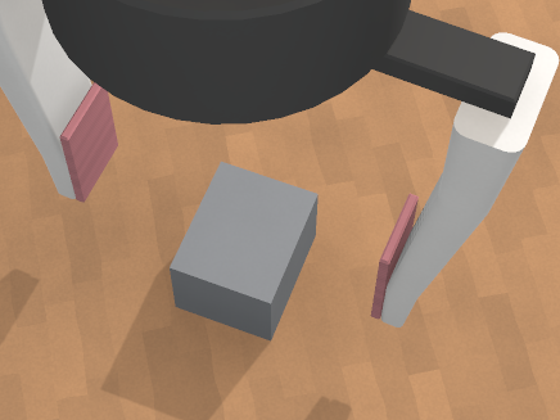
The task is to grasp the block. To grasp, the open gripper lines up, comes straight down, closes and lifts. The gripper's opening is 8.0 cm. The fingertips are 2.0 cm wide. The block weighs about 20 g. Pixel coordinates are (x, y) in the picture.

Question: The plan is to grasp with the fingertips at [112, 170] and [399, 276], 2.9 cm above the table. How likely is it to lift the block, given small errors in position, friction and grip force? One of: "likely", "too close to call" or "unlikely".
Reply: unlikely
